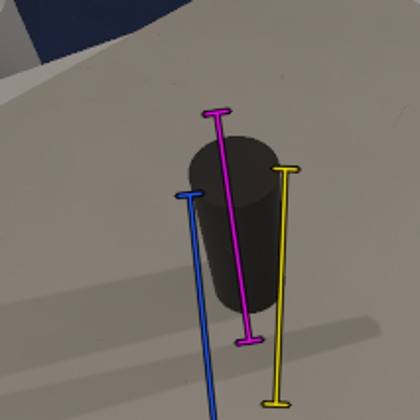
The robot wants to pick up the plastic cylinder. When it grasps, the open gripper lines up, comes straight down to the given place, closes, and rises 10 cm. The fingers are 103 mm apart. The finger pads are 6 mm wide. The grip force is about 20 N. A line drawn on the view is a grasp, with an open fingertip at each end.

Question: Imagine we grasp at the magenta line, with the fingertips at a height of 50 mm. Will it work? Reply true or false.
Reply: true
